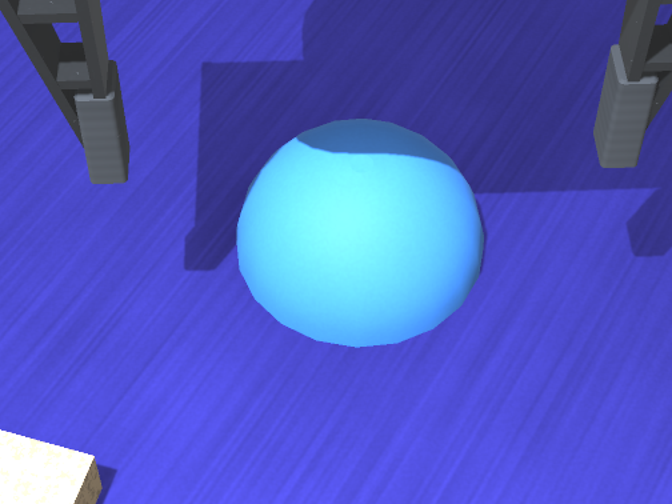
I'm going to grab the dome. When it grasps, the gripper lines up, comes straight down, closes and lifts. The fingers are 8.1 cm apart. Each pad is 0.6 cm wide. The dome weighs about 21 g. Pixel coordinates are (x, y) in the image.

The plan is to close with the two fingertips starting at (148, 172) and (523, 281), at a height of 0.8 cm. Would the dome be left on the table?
No.
